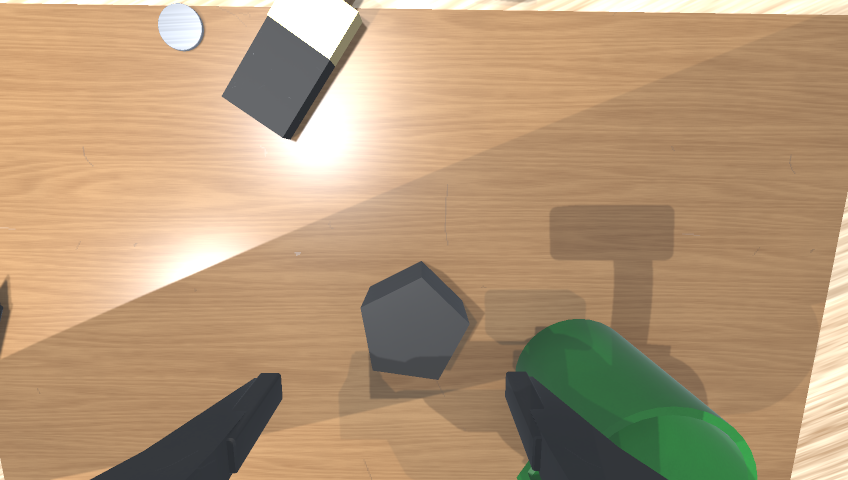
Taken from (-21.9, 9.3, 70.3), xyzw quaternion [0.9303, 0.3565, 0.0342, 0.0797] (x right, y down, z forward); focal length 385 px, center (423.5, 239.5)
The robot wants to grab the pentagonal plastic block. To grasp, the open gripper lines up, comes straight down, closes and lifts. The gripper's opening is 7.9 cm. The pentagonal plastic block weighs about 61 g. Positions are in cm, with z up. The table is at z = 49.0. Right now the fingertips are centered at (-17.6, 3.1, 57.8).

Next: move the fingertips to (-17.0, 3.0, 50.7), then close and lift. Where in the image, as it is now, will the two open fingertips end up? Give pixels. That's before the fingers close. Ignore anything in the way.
(336, 321) and (482, 321)

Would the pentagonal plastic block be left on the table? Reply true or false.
false

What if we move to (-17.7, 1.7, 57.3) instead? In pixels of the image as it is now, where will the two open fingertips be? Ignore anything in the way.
(260, 403) and (473, 402)

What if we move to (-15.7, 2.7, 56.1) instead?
(326, 401) and (522, 400)

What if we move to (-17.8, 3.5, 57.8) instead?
(284, 375) and (508, 374)

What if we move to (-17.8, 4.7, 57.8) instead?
(306, 350) and (532, 349)

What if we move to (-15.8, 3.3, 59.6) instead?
(310, 449) and (563, 447)

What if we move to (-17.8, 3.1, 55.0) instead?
(301, 347) and (487, 345)

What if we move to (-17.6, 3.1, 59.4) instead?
(264, 414) and (516, 412)

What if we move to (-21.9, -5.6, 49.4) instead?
(182, 365) and (317, 364)
